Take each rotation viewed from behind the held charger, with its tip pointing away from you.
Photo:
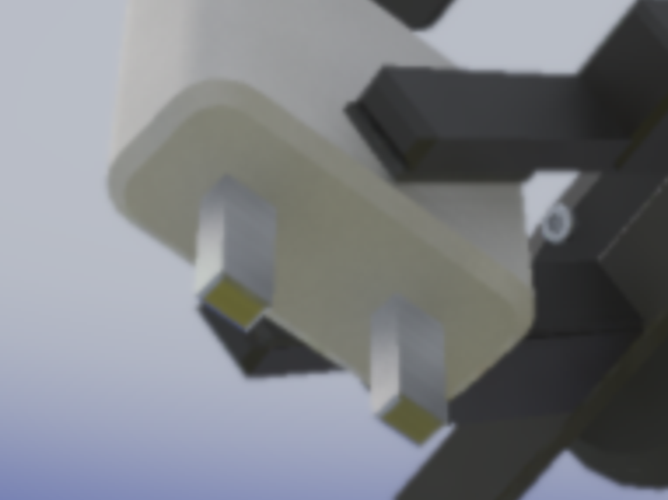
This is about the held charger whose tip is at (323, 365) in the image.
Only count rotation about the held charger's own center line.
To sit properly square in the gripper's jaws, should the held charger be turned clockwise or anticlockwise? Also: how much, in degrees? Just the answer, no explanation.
Clockwise, 7°
